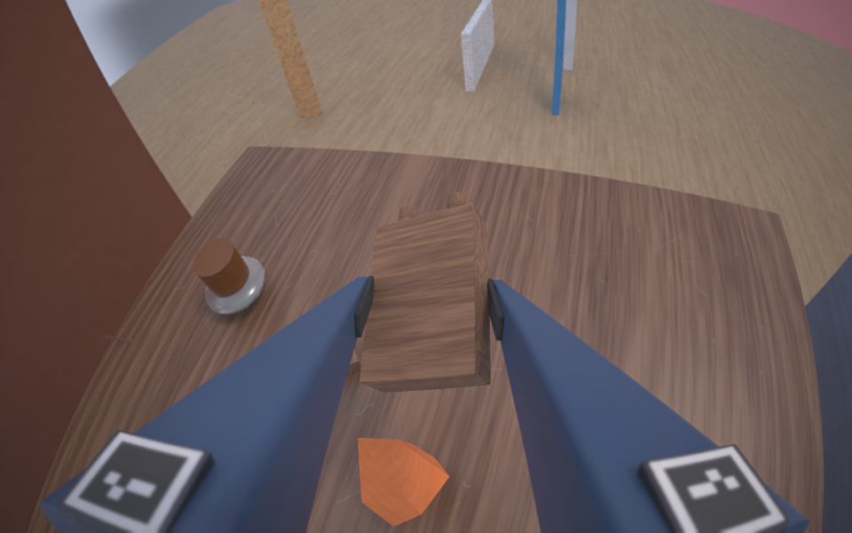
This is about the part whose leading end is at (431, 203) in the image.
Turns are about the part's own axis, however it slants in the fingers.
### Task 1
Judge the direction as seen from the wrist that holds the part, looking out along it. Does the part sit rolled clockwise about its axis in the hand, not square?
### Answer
no

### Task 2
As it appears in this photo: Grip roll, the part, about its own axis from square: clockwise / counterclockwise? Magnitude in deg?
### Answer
counterclockwise, 26°

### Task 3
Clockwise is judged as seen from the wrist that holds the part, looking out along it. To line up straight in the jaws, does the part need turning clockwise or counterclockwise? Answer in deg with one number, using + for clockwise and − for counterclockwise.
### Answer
26

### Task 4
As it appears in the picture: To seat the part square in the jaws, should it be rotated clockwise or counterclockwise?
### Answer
clockwise
